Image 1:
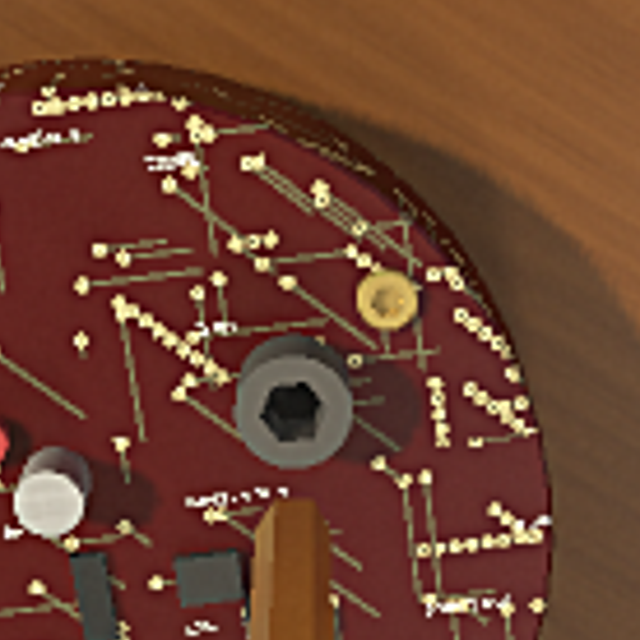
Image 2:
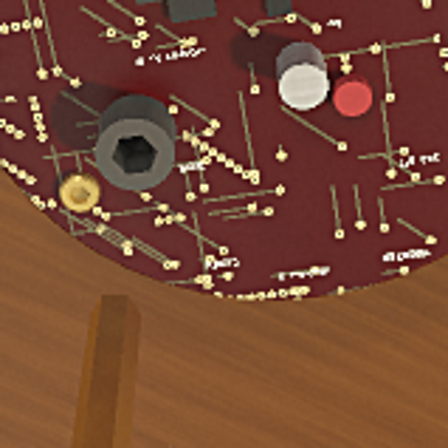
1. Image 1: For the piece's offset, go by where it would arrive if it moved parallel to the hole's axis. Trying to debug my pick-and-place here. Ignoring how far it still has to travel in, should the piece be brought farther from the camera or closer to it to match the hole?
Farther
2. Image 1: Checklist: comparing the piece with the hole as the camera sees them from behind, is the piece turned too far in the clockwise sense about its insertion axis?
Yes
